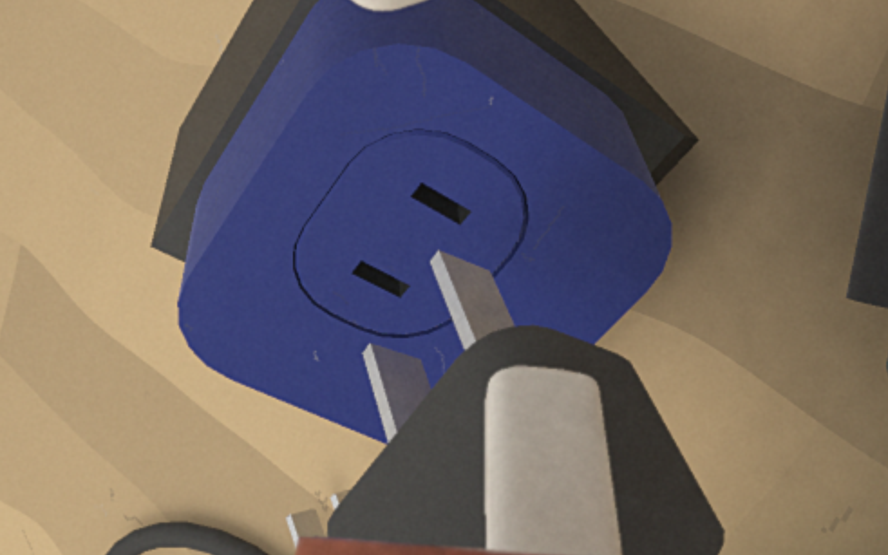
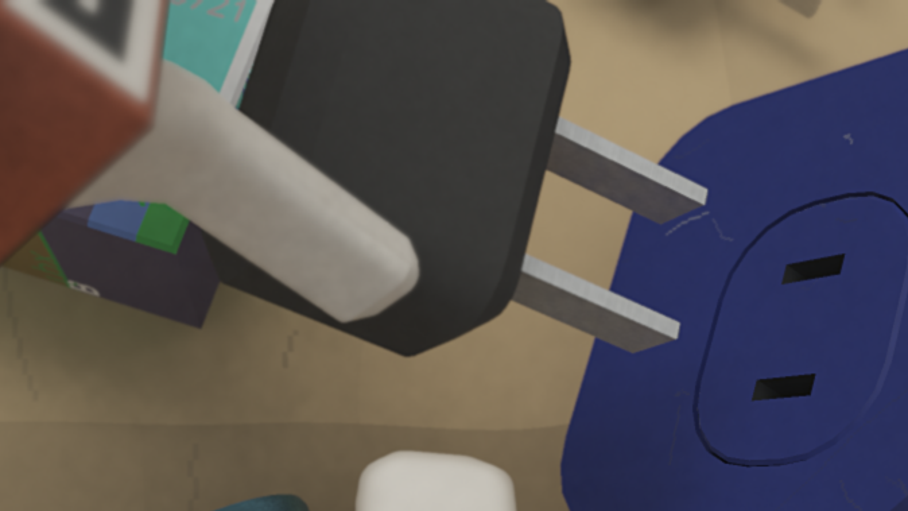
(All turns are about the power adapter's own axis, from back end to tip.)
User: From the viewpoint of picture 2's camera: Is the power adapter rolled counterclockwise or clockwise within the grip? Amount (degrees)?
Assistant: 28.1 deg clockwise
